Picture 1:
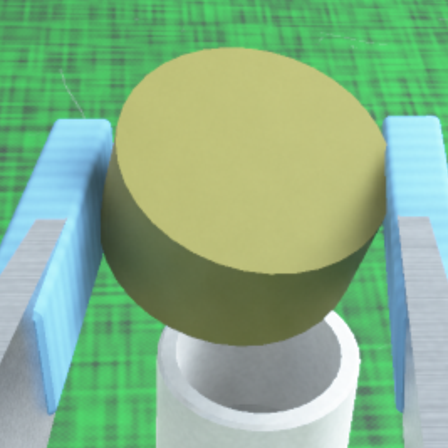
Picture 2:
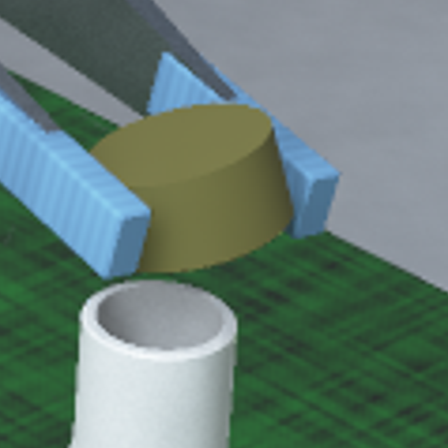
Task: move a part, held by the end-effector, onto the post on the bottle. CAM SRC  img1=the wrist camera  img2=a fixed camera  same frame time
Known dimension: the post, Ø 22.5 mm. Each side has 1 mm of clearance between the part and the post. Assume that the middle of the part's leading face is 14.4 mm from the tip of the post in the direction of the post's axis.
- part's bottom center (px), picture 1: [229, 232]
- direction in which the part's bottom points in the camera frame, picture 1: [-0.26, 0.59, 0.76]

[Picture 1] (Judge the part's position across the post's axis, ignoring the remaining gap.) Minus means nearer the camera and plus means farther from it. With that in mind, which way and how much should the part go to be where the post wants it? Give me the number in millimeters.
-2.8 mm
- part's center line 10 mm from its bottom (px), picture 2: [183, 168]

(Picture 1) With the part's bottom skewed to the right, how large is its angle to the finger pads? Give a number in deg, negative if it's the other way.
-15.9
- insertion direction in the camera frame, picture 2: [-0.04, 0.93, 0.37]

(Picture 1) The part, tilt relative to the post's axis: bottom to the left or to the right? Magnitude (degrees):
10.1° left

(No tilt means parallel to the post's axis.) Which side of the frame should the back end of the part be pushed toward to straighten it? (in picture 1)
Left
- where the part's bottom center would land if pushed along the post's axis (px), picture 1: [224, 330]
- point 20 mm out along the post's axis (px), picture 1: [270, 210]
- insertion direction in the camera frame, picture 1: [-0.09, 0.80, 0.60]
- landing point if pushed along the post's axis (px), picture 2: [193, 318]

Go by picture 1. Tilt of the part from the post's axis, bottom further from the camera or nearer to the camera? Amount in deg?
14.9° further

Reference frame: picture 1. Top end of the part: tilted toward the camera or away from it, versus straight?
Toward
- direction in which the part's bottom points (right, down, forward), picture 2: [0.25, 0.93, 0.26]
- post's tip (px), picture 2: [159, 317]

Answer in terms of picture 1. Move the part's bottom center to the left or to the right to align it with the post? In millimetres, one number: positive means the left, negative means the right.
-4.1

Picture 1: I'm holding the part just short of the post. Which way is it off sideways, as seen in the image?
Left.
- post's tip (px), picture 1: [259, 350]
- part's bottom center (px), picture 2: [200, 230]
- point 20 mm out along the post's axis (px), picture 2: [168, 195]
